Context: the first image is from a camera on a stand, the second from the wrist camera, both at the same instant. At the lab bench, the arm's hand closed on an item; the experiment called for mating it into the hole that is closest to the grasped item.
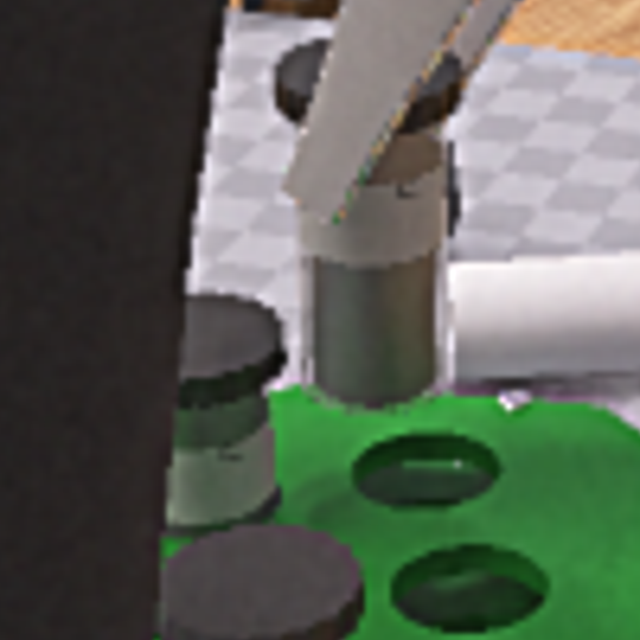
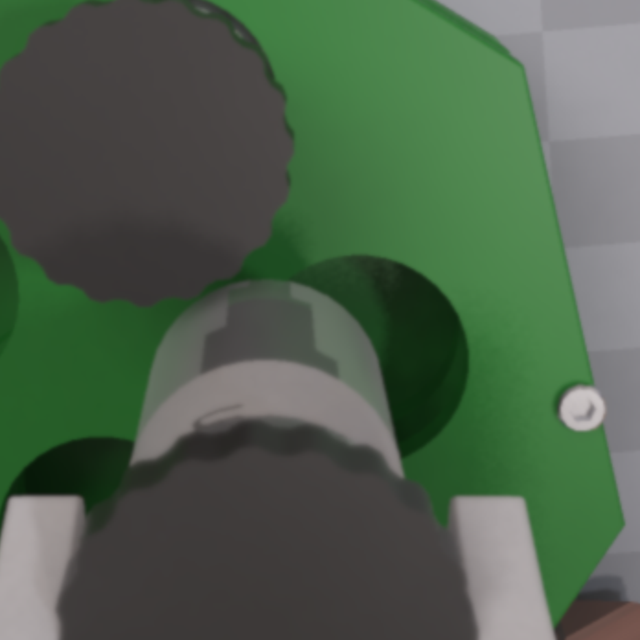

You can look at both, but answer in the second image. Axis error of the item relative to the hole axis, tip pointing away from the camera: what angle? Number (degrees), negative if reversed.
0
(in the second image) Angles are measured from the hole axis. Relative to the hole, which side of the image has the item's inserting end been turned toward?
Left
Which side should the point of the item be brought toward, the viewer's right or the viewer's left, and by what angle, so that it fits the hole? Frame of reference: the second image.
The viewer's right, 2°
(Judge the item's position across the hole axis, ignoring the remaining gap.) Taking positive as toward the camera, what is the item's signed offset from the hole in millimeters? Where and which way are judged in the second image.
+4.2 mm
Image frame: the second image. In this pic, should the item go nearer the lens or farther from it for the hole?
Farther
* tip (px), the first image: (375, 385)
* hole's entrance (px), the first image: (425, 470)
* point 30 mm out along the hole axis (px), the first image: (420, 336)
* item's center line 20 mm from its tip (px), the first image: (373, 291)
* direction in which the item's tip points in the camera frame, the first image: [-0.03, 0.91, 0.41]
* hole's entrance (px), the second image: (358, 362)
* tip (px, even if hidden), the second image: (265, 389)
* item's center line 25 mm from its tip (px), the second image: (265, 465)
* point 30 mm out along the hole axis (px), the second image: (365, 438)
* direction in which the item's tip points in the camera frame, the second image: [0.00, -0.19, 0.98]
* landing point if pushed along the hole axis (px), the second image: (271, 331)
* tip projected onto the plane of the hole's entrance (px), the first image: (380, 495)
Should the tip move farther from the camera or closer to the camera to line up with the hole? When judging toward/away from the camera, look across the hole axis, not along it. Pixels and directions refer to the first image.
farther
